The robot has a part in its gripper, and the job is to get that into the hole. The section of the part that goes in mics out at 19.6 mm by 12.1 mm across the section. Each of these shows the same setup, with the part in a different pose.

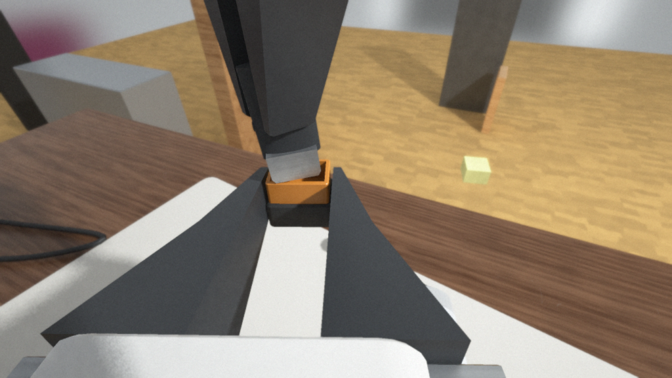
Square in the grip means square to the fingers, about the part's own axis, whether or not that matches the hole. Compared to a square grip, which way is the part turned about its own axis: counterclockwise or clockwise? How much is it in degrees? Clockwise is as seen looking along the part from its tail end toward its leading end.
clockwise, 27.6°

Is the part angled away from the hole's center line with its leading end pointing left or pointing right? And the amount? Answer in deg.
right, 5.6°
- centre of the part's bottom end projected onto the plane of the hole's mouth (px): [296, 174]

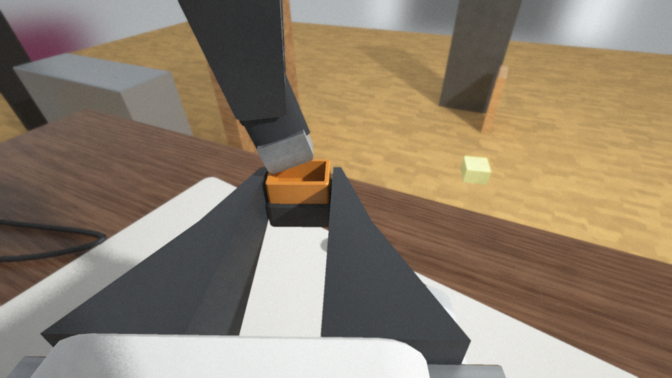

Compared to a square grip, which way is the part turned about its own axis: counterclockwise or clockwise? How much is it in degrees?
counterclockwise, 0.9°

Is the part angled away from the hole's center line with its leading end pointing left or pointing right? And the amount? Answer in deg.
right, 17.4°
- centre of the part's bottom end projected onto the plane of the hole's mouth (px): [294, 167]

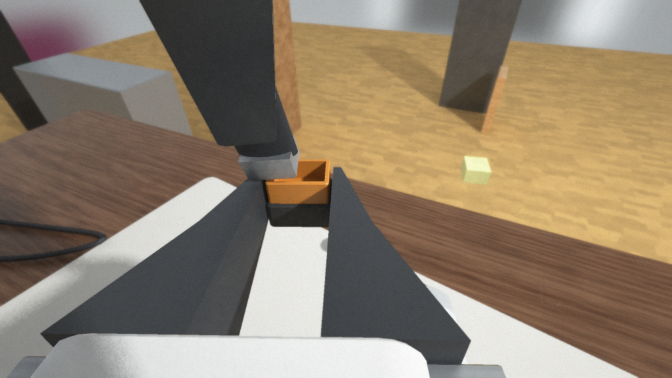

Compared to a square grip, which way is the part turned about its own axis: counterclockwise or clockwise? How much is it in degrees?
clockwise, 13.0°

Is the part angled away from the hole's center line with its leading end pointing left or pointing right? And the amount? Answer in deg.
right, 9.8°
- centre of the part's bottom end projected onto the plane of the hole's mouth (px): [277, 175]

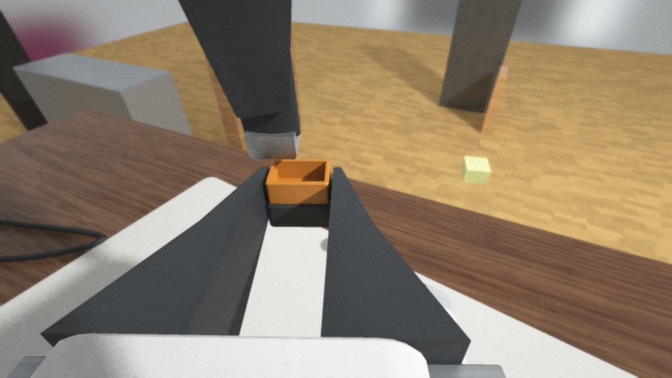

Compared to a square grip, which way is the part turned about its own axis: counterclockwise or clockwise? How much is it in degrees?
clockwise, 18.7°

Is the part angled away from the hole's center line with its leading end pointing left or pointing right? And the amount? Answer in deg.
right, 1.9°
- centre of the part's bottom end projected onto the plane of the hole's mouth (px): [278, 162]

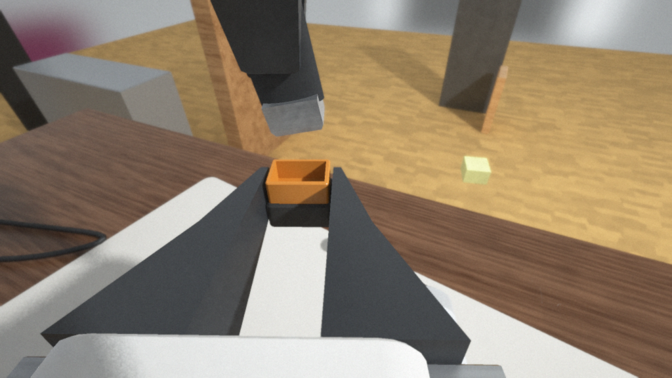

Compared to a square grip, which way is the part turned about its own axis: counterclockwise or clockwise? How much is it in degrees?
counterclockwise, 0.3°

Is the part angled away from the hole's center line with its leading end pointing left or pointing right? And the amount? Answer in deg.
right, 10.8°
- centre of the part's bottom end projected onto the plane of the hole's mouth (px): [304, 170]

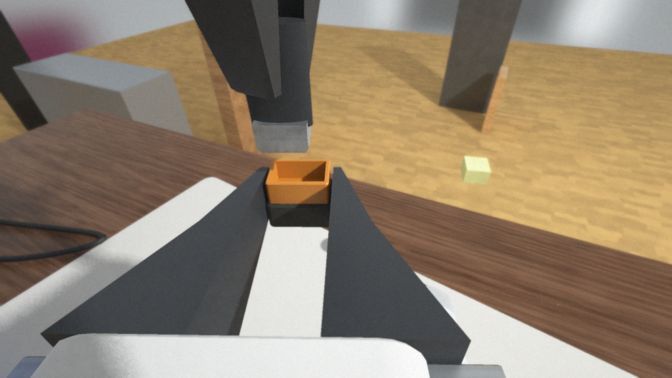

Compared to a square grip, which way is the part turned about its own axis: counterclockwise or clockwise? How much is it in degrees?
counterclockwise, 27.0°

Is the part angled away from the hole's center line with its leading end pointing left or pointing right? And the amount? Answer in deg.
right, 0.6°
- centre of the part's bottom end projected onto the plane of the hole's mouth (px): [289, 171]

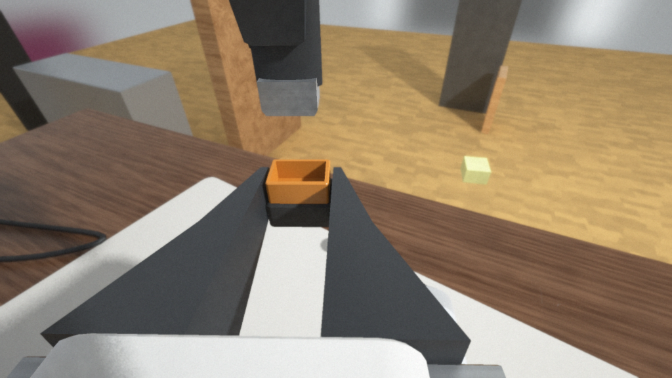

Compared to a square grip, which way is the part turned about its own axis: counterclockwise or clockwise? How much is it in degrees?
0.0°

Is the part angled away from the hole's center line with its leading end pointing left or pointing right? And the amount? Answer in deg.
0.0°
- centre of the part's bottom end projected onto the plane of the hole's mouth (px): [298, 170]

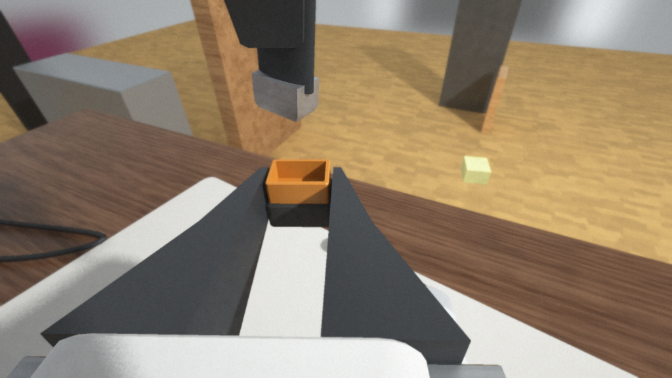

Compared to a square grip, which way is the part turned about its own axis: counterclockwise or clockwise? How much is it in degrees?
clockwise, 31.2°

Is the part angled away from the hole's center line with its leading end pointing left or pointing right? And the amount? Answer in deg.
left, 4.6°
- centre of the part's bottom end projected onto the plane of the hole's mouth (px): [293, 170]
